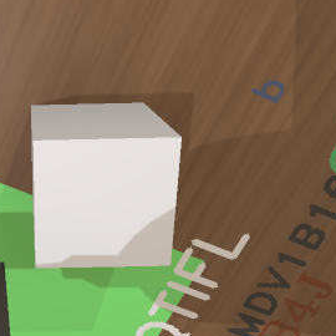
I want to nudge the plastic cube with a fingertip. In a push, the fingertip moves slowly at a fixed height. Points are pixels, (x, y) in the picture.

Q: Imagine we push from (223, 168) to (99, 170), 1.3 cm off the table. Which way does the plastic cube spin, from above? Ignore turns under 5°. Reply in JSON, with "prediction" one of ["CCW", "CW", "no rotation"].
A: {"prediction": "no rotation"}
